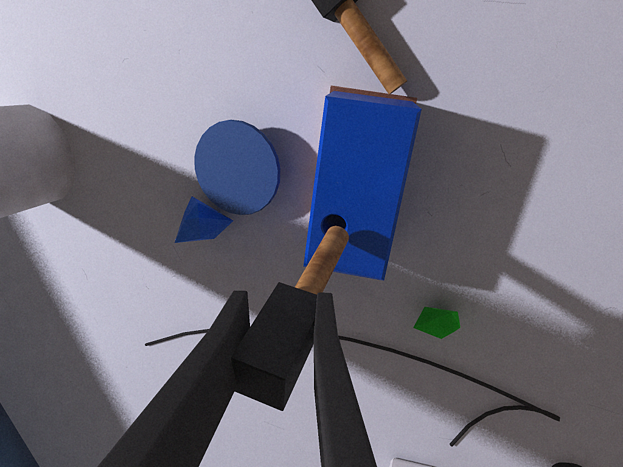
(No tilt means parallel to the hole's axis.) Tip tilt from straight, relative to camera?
16° toward the camera.

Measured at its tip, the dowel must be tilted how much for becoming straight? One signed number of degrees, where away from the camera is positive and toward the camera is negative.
+16°

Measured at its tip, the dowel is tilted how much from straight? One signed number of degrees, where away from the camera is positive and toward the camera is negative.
-16°

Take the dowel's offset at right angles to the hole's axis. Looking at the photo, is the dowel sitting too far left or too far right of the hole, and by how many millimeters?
Too far right, 3 mm

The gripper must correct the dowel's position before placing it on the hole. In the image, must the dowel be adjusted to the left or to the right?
To the left

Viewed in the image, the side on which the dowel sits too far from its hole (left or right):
Right

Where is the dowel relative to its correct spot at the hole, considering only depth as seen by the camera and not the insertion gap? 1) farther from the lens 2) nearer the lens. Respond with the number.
1

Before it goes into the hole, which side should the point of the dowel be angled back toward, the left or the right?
It should be angled back toward the left.
